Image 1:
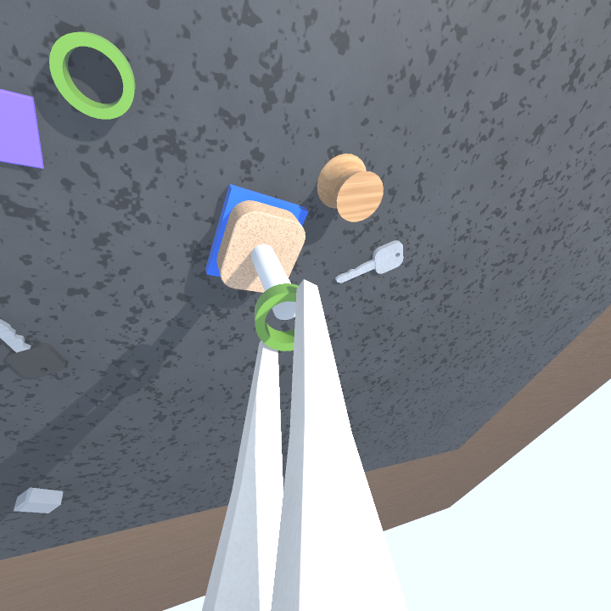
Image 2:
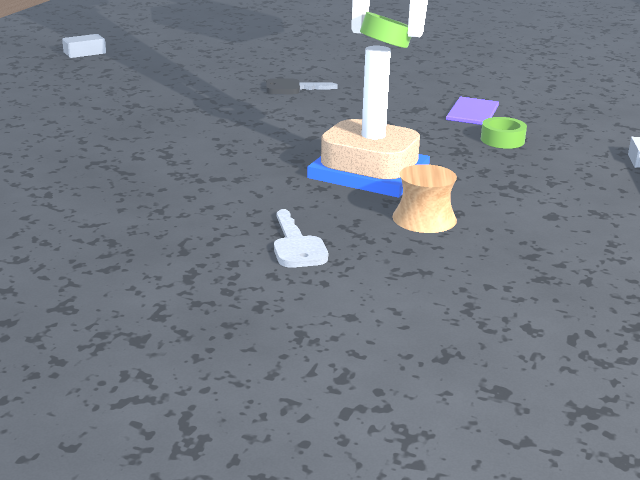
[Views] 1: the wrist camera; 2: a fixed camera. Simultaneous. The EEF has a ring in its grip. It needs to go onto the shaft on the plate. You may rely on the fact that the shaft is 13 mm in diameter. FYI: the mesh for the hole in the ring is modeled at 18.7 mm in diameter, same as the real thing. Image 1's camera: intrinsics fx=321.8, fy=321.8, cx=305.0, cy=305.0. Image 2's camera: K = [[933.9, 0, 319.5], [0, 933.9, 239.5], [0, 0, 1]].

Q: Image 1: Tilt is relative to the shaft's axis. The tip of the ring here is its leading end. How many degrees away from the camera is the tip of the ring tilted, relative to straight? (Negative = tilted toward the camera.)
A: 18.7°
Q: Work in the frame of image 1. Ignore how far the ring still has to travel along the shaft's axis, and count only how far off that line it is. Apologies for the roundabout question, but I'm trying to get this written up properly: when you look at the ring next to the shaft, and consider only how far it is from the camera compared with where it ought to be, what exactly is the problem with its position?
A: It's too close to the camera
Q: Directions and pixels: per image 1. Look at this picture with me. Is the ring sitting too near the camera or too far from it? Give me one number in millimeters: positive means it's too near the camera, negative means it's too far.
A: +3.2 mm
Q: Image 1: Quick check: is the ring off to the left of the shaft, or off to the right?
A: It's off to the left.
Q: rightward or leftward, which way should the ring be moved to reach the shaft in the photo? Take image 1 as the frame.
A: rightward
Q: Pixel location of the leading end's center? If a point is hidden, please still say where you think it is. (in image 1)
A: (285, 312)
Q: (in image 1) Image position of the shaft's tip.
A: (288, 308)
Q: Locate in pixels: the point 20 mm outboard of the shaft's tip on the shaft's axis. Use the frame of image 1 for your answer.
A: (303, 340)
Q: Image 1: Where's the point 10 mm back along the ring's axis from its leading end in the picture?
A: (288, 322)
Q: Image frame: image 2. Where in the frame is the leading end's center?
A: (383, 39)
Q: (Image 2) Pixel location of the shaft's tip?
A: (378, 49)
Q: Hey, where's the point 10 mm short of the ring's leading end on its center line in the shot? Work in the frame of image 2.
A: (390, 20)
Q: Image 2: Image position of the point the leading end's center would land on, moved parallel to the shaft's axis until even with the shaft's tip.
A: (383, 47)
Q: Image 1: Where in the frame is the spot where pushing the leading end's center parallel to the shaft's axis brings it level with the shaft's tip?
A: (282, 305)
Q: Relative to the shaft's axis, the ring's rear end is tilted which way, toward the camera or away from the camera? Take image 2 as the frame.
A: away
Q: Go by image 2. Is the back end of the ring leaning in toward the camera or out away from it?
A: away
